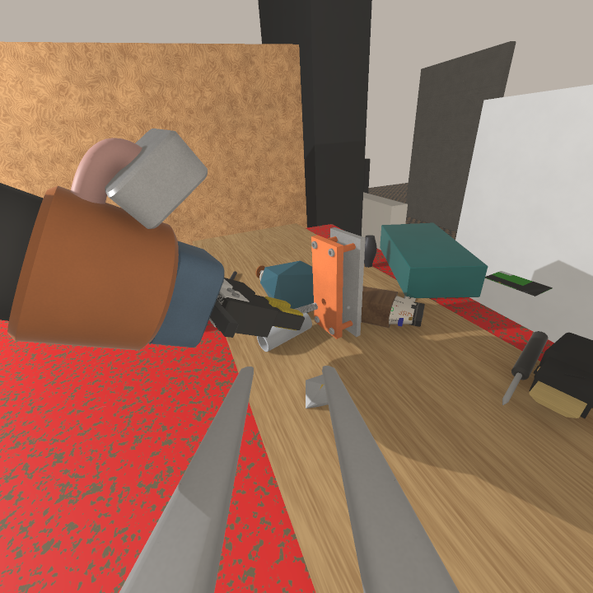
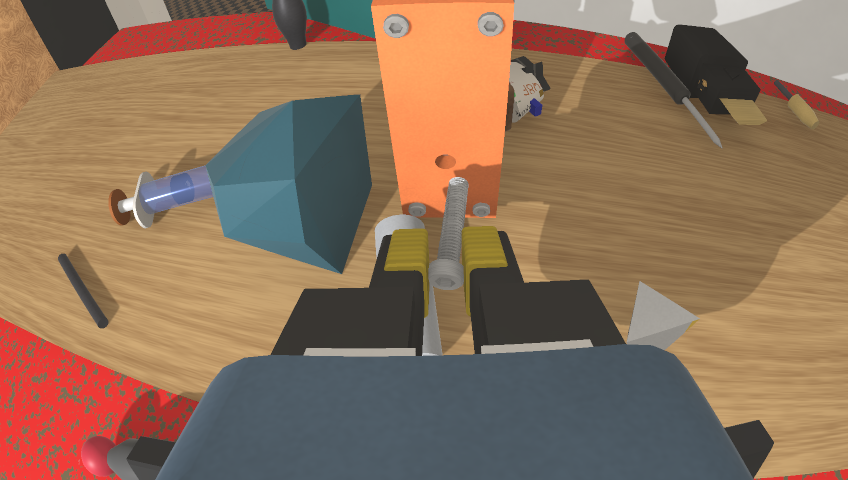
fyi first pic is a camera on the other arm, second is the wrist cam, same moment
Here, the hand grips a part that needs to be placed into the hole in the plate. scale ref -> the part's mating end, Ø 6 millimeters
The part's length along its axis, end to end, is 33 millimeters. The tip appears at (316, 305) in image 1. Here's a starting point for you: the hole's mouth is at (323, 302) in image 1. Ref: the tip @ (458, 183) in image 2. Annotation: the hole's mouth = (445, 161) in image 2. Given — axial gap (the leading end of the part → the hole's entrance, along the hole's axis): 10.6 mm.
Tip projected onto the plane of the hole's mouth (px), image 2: (458, 157)
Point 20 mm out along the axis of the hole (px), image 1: (304, 309)
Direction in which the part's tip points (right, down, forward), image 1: [0.91, -0.25, 0.33]
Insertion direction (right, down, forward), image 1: [0.86, -0.29, 0.41]
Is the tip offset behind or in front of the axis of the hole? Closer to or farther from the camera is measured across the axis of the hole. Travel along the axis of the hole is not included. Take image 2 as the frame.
In front
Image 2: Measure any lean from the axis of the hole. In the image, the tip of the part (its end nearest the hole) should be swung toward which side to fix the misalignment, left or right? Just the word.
left
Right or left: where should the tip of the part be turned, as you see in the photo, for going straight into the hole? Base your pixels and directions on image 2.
left
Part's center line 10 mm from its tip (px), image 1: (305, 309)
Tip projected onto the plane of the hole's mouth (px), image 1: (326, 302)
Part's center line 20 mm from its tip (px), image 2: (451, 239)
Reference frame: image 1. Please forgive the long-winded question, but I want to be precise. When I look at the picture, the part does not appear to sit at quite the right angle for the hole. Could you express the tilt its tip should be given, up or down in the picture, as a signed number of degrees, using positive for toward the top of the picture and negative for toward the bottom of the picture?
+3.2°
